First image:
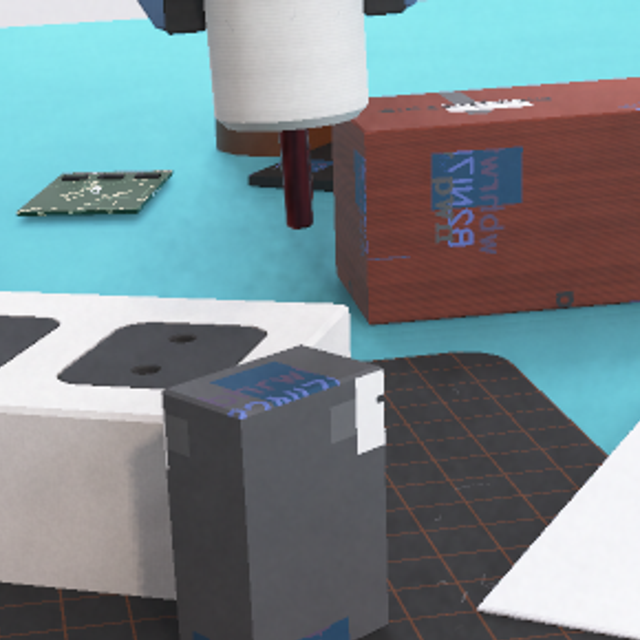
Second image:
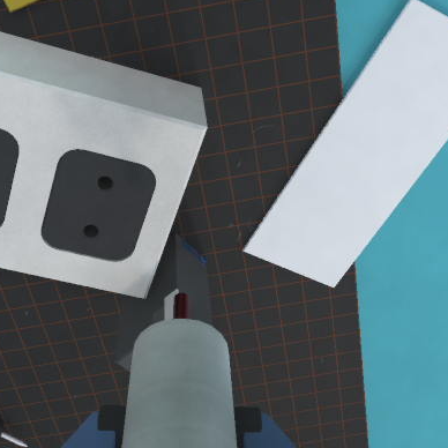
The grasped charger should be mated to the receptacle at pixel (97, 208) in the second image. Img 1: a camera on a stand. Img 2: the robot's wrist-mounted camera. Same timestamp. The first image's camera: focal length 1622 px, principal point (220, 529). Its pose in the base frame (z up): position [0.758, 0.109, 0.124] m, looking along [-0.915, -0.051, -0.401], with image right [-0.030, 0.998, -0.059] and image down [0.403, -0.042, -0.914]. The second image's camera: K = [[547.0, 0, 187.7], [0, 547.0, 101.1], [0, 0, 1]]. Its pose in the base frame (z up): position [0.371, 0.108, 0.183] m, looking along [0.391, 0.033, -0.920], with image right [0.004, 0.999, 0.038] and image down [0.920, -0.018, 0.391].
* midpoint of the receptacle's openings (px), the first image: (164, 353)
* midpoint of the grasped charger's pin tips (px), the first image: (300, 214)
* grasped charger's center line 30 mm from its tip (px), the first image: (286, 26)
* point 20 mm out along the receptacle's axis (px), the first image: (156, 247)
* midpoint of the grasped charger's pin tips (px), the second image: (181, 323)
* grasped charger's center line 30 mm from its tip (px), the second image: (179, 419)
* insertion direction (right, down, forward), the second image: [-0.04, -0.39, 0.92]
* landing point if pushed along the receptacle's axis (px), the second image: (178, 257)
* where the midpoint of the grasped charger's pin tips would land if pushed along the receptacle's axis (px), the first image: (307, 382)
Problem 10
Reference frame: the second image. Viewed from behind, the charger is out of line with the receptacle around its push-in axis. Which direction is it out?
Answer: Counterclockwise
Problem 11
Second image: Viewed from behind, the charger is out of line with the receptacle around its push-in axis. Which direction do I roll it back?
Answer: Clockwise
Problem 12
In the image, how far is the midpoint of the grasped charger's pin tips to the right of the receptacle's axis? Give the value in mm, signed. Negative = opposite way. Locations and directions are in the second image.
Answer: +27.8
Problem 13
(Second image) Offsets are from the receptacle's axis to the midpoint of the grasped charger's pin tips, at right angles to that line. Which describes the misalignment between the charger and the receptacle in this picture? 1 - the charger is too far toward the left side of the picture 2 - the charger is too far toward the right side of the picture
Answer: 2
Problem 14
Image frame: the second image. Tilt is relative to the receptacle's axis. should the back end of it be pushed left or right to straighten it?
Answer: right
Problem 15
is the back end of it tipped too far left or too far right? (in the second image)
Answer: left
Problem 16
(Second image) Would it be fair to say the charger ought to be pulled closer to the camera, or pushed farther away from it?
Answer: pulled
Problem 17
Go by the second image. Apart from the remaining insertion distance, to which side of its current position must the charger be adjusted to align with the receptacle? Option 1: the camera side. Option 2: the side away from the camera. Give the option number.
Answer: 1
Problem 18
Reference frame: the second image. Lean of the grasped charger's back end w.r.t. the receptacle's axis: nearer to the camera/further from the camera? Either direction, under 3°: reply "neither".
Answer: neither
